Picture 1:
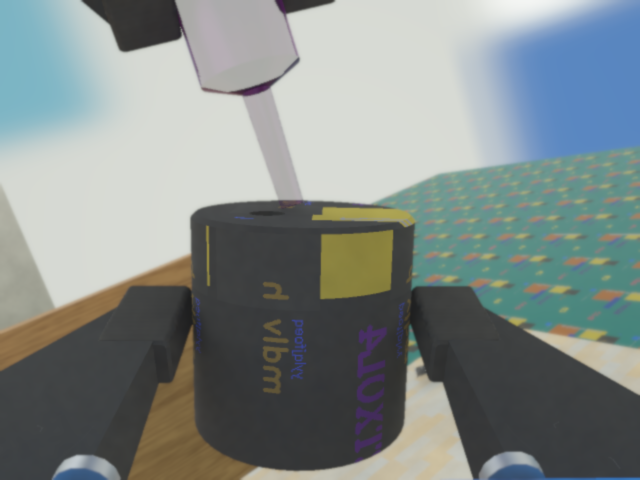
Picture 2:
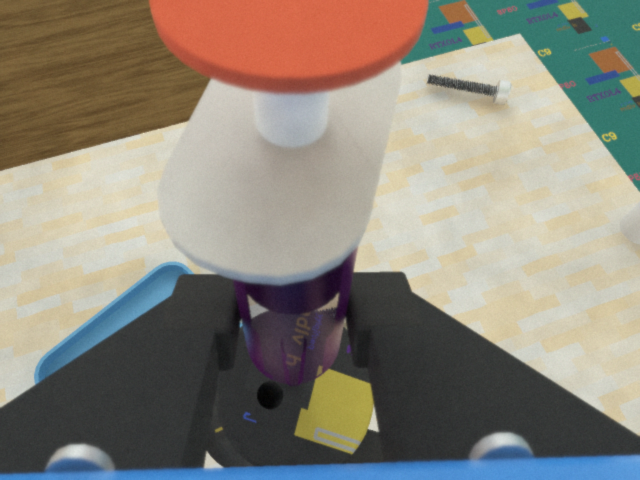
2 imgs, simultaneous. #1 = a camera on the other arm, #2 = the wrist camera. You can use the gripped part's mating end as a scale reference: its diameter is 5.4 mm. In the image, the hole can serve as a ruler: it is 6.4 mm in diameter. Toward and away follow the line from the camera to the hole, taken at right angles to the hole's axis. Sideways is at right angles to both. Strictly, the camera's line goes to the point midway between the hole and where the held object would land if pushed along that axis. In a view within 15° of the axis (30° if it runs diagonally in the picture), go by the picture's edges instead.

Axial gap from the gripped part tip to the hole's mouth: 1 mm
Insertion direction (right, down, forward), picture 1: [-0.02, 0.98, 0.17]

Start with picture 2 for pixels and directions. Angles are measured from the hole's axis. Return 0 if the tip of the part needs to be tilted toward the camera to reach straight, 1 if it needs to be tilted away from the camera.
0
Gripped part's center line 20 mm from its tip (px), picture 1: [258, 99]
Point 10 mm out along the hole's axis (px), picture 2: [281, 389]
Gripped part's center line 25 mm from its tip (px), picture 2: [293, 337]
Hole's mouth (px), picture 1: [266, 213]
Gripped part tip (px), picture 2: [293, 377]

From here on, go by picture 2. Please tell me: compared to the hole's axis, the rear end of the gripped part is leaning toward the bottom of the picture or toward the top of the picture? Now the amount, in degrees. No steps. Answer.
16 degrees up

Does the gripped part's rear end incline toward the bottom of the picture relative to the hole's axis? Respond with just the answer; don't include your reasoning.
No
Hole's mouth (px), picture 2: [270, 395]
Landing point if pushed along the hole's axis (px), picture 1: [292, 210]
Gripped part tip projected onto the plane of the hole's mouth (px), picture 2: [292, 378]
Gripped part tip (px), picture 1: [292, 205]

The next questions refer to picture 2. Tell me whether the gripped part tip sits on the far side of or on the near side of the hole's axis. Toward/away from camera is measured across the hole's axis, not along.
Far side

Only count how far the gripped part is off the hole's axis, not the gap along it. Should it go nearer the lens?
Yes
